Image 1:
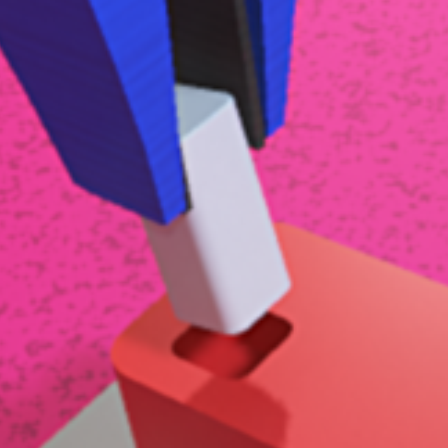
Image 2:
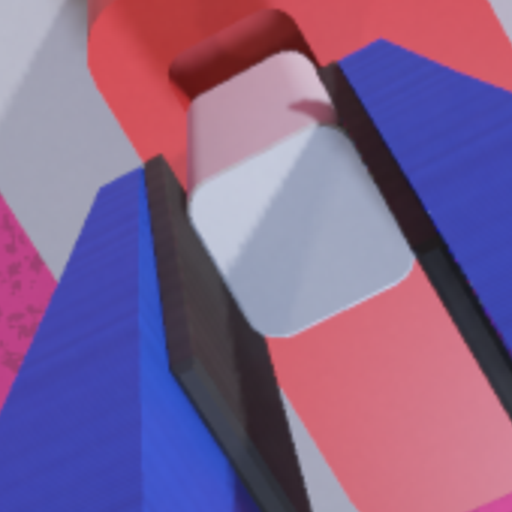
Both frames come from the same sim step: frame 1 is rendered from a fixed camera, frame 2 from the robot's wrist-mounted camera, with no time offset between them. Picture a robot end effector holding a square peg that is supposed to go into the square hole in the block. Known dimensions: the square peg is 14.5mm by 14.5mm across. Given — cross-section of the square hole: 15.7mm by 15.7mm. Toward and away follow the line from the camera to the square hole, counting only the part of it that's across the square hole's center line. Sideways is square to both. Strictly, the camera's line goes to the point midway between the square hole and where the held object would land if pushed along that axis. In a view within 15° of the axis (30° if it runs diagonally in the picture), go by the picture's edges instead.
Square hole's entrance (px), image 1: (232, 337)
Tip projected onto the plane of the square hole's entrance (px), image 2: (261, 105)
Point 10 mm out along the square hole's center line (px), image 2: (264, 121)
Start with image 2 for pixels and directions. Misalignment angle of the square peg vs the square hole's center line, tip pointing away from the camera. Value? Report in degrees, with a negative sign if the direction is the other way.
9
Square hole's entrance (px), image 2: (252, 89)
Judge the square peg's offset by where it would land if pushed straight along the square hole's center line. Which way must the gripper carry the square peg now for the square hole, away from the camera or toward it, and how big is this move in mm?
Toward the camera, 2.1 mm.
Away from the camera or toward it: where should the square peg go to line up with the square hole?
Toward it
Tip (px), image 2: (271, 134)
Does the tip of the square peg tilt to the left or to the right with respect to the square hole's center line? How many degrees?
1° right
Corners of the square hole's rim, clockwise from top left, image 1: (162, 350), (226, 292), (301, 325), (238, 385)
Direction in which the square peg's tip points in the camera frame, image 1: [0.22, 0.82, 0.53]
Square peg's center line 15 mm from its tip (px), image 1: (206, 219)
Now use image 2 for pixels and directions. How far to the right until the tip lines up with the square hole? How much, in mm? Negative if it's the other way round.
-0.2
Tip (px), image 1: (233, 300)
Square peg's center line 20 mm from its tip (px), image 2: (286, 186)
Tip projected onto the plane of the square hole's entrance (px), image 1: (241, 342)
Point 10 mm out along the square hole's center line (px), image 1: (221, 289)
